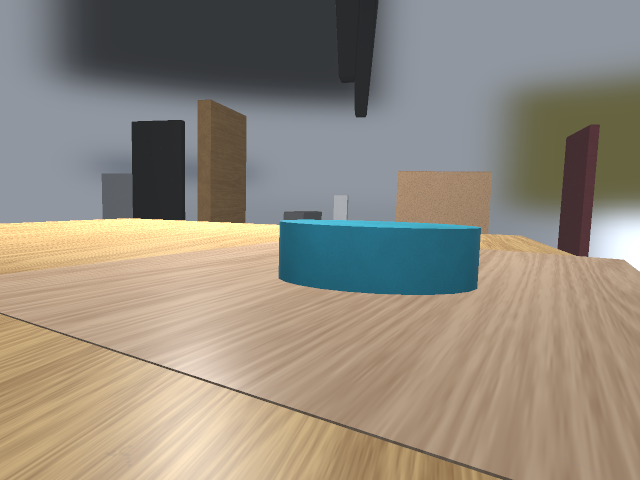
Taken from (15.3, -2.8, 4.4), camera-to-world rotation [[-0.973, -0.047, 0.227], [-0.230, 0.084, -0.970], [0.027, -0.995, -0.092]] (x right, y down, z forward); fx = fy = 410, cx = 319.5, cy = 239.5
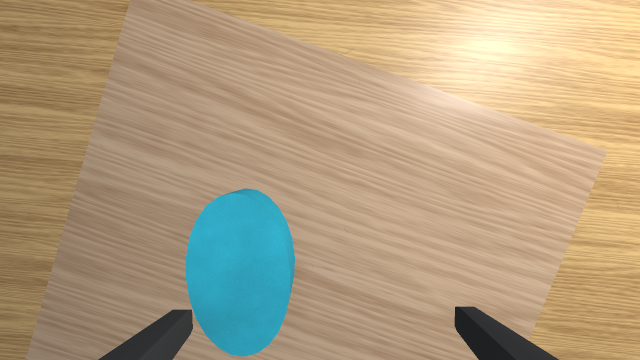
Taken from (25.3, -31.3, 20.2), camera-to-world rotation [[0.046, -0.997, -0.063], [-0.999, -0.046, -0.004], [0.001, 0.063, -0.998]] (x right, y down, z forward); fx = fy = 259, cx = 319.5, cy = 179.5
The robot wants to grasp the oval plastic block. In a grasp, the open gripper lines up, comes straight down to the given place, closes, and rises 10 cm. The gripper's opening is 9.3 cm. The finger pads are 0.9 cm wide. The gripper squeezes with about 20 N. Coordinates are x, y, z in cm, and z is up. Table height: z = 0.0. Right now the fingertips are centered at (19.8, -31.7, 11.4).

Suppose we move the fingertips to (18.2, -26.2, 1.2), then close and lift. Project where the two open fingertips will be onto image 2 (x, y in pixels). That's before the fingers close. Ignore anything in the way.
(184, 255) and (308, 254)

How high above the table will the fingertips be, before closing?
1.2 cm

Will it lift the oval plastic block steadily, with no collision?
Yes.
